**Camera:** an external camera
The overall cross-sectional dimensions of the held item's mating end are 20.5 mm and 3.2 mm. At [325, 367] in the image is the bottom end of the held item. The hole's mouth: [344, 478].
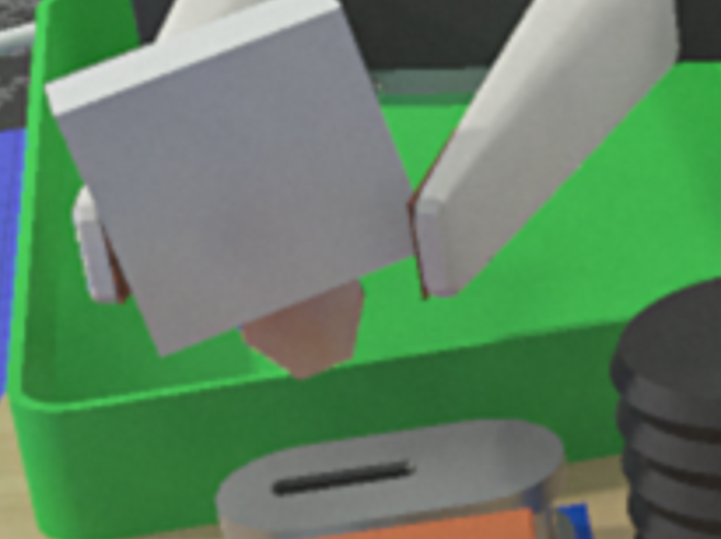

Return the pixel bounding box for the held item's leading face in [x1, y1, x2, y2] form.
[298, 355, 353, 380]

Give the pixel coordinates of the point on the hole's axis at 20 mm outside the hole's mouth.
[325, 369]

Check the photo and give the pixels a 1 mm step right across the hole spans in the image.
6.2

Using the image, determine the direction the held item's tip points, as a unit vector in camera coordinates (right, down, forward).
[0.28, 0.88, 0.38]

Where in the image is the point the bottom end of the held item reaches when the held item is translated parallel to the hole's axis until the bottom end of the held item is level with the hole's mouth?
[344, 477]

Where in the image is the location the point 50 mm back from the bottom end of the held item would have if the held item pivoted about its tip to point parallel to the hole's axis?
[275, 79]

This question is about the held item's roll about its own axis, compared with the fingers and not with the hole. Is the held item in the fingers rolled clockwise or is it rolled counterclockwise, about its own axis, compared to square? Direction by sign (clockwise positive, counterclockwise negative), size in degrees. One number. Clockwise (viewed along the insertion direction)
-27

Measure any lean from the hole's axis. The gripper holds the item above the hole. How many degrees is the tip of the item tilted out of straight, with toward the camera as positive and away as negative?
+6°

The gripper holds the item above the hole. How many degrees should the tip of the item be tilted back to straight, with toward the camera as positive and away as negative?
-6°

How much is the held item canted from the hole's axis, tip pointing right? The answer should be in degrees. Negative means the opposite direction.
12

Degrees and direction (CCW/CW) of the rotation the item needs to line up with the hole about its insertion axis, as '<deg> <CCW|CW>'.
9 CW

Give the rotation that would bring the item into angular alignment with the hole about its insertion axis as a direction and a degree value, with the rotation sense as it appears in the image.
clockwise 9 deg

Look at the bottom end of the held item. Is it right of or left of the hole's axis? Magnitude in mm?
0 mm
